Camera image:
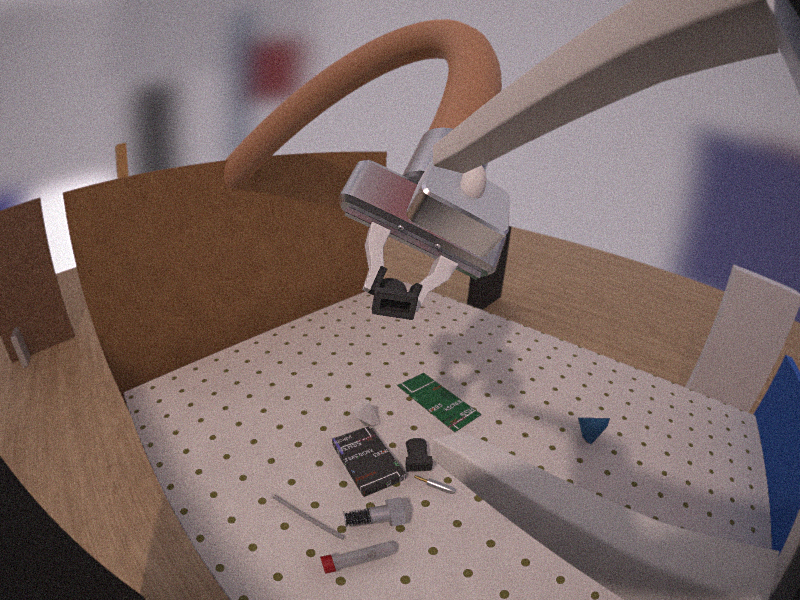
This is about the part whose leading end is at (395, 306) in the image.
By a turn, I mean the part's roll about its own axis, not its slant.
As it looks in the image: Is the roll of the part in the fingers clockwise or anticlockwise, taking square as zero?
Anticlockwise

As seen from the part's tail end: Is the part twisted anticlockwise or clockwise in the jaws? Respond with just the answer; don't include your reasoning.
Clockwise
